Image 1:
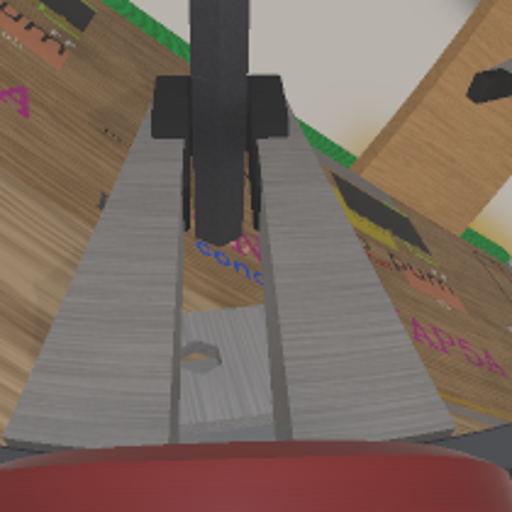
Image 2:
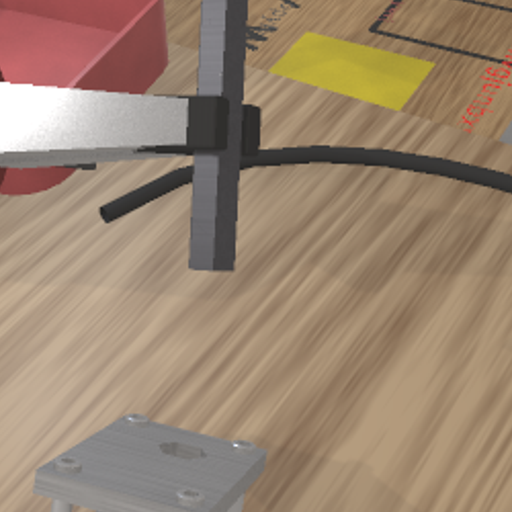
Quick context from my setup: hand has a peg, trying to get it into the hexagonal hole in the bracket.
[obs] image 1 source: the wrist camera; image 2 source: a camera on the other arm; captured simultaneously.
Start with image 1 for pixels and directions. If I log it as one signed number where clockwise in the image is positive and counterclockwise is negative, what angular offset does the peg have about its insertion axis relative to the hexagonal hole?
9.8°
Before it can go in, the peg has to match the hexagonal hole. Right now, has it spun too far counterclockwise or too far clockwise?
clockwise
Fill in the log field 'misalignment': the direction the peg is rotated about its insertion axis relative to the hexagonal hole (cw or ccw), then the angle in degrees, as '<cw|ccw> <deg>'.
cw 9.8
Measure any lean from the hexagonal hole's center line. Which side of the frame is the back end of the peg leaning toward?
Left
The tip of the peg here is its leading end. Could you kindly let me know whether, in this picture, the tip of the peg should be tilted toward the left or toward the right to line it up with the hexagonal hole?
The tip should be tilted toward the left.
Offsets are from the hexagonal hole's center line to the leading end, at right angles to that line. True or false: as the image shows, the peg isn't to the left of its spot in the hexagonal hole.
True
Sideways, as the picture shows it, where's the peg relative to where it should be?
Too far right
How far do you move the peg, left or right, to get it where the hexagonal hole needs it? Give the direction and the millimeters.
3.1 mm left
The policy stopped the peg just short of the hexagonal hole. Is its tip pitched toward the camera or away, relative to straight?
Its tip is pitched away from the camera.
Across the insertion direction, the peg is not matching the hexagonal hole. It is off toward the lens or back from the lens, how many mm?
Back from the lens, 1.5 mm.
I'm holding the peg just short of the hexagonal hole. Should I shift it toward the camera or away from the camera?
I should shift it toward the camera.
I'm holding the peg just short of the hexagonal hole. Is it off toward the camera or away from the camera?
It's off away from the camera.
